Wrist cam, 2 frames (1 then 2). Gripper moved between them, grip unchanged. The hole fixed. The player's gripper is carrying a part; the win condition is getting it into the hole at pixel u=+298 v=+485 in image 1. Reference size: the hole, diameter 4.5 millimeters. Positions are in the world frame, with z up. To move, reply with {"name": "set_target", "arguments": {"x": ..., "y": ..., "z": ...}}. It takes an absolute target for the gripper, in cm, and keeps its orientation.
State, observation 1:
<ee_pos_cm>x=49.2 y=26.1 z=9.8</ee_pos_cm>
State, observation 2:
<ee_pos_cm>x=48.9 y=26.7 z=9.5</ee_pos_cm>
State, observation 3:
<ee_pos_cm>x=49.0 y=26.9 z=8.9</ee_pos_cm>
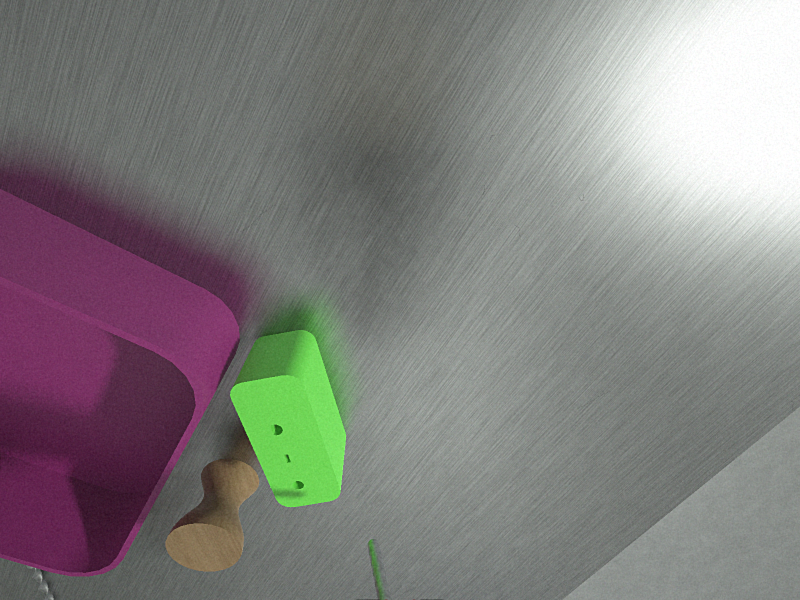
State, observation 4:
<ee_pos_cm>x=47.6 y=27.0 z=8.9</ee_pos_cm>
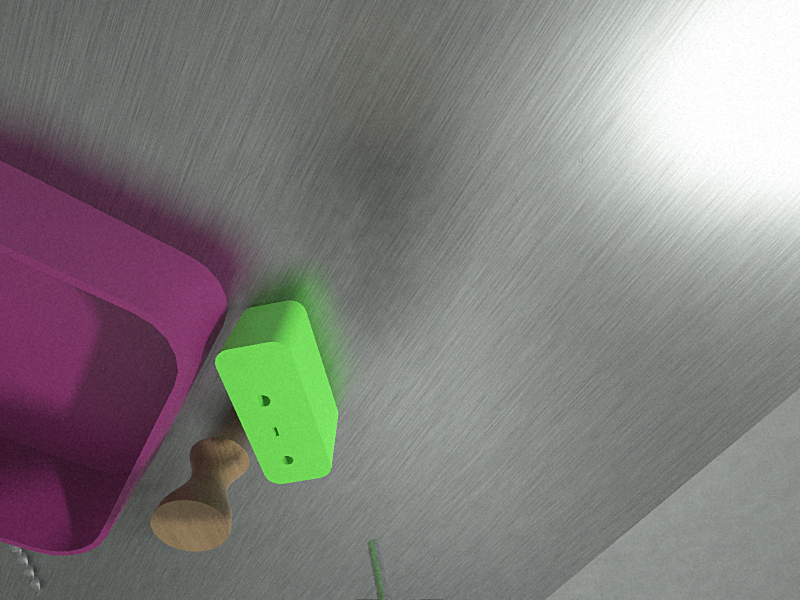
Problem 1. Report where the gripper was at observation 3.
x=49.0 y=26.9 z=8.9

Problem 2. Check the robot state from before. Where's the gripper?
x=47.6 y=27.0 z=8.9
